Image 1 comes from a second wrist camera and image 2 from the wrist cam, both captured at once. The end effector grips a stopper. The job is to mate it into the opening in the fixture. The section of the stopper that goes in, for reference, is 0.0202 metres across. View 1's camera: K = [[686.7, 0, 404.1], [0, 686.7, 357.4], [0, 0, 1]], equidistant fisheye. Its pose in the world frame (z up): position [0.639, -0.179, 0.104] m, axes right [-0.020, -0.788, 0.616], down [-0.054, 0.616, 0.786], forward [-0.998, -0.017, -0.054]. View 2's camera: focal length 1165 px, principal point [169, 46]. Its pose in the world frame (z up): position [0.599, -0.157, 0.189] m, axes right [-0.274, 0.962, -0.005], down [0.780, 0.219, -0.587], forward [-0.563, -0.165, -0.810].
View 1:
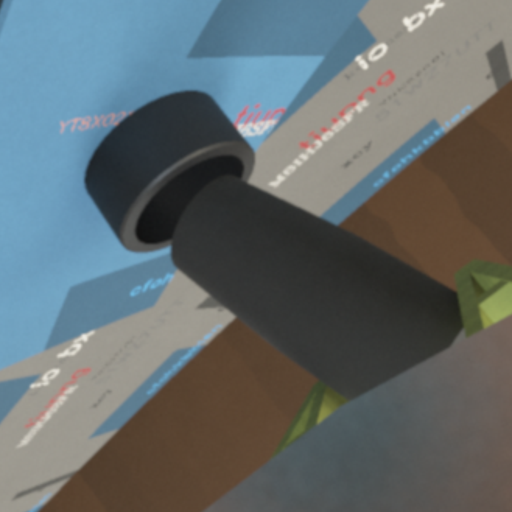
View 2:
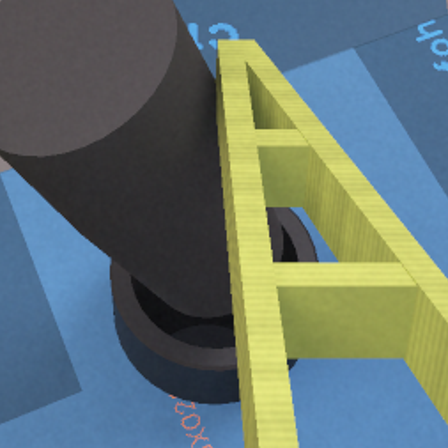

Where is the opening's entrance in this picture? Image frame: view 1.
[190, 201]
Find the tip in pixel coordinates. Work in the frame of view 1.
[207, 223]
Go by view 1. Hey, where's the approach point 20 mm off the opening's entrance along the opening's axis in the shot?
[262, 298]
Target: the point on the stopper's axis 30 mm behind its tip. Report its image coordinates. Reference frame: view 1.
[367, 324]
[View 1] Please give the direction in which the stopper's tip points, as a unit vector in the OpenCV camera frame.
[-0.84, -0.53, 0.14]
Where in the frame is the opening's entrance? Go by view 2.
[214, 267]
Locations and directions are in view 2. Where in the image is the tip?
[214, 249]
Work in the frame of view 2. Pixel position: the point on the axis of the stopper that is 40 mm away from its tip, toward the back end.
[77, 67]
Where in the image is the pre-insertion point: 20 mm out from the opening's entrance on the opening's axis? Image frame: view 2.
[219, 186]
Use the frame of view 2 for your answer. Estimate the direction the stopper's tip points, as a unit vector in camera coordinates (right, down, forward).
[0.34, 0.55, 0.76]
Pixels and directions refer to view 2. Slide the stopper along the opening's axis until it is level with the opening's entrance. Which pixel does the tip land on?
[213, 268]
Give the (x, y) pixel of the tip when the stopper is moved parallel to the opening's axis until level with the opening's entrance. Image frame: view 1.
[190, 200]
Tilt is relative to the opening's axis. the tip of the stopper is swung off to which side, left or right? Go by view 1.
left
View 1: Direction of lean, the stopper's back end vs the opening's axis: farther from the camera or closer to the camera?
closer
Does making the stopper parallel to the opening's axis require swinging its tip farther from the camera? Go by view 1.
no
